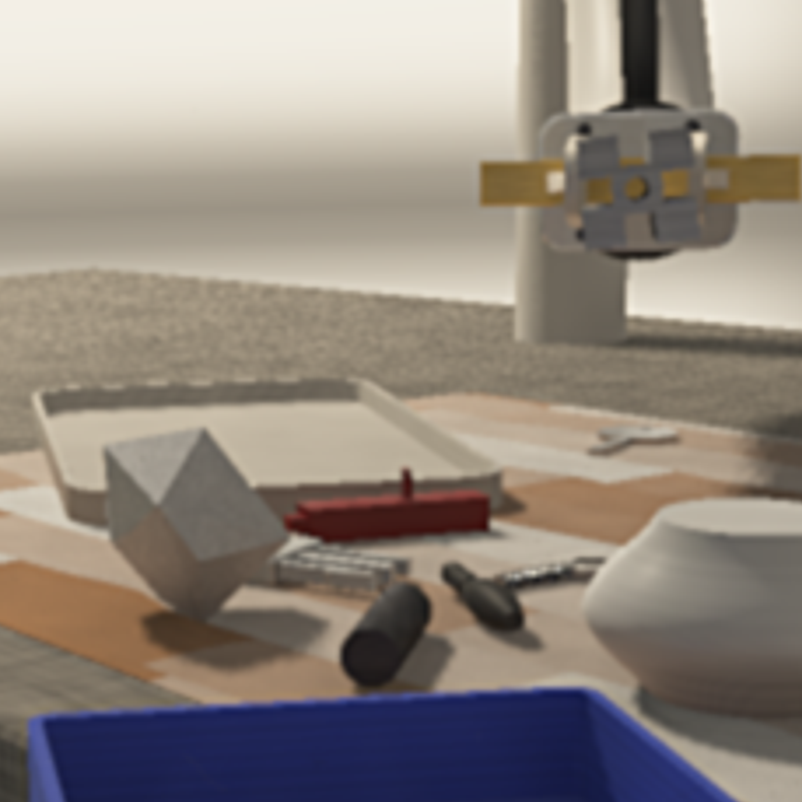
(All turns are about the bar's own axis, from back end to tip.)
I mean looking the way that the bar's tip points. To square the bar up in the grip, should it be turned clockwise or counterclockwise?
Counterclockwise
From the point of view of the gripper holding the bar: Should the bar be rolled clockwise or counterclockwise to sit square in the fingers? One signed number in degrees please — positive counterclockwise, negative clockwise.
5
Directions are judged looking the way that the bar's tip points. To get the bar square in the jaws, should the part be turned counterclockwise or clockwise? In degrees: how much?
5 deg counterclockwise
